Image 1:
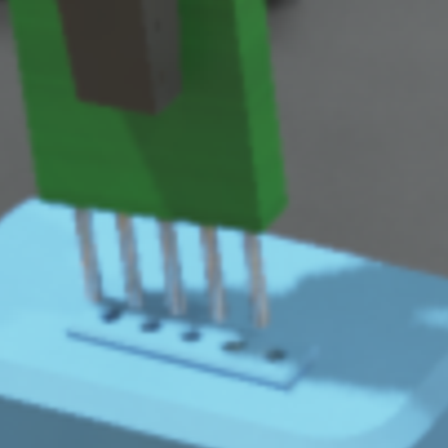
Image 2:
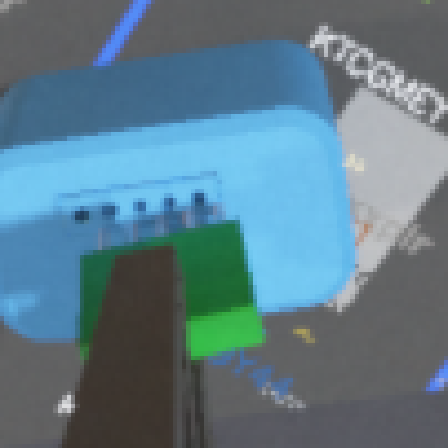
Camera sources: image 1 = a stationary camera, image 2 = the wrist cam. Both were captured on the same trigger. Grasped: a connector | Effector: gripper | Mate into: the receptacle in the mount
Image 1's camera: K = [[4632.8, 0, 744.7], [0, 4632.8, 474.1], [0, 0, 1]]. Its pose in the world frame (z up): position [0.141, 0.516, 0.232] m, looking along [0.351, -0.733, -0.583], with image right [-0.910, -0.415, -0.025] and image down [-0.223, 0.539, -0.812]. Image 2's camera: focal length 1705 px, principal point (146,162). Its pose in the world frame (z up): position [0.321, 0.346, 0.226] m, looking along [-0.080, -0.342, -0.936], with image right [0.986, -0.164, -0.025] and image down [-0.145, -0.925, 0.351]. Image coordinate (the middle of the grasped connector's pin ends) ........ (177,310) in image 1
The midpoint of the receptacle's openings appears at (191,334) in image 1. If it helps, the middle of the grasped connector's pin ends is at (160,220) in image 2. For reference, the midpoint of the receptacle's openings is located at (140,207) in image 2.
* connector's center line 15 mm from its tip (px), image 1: (154,135)
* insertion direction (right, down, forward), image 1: [0.03, 0.81, 0.58]
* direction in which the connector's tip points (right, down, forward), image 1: [0.05, 0.84, 0.54]
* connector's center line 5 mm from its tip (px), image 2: (162,237)
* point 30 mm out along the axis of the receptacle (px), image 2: (131,316)
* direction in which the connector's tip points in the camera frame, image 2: [-0.03, -0.38, 0.92]
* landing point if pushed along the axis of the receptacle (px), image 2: (161,218)
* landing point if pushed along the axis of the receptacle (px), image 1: (178,316)
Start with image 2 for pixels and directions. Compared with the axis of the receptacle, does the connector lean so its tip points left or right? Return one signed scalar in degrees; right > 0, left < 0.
-3
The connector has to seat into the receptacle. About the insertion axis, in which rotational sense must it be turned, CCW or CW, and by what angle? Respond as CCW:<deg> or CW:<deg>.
CW:4
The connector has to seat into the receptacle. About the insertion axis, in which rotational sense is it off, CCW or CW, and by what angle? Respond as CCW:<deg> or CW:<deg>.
CCW:4
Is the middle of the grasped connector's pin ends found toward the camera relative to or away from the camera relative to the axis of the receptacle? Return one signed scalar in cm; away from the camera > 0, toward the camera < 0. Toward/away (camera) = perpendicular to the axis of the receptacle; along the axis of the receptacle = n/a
0.13
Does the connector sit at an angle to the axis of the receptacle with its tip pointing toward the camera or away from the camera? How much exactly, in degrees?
toward, 2°
